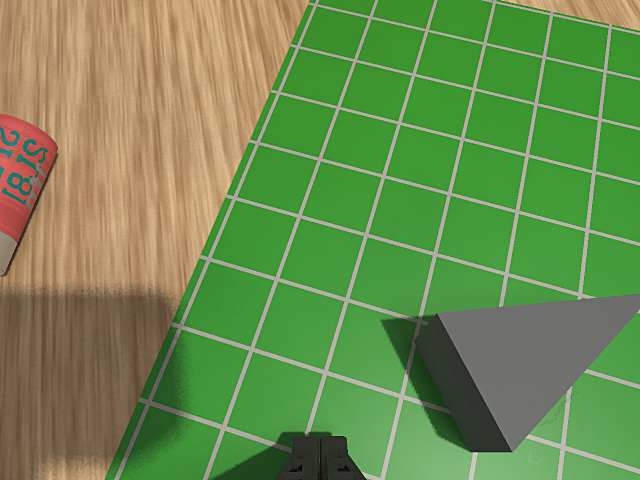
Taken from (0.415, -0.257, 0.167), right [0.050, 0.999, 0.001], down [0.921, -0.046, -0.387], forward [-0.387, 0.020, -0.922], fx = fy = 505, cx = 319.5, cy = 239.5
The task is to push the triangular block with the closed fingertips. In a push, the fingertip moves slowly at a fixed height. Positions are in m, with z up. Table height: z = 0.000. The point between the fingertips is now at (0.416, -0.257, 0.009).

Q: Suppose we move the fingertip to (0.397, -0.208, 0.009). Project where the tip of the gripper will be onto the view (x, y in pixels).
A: (477, 378)

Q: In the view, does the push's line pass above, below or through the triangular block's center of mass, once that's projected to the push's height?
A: Through it

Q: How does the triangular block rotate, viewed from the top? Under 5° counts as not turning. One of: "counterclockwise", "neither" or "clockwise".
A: neither
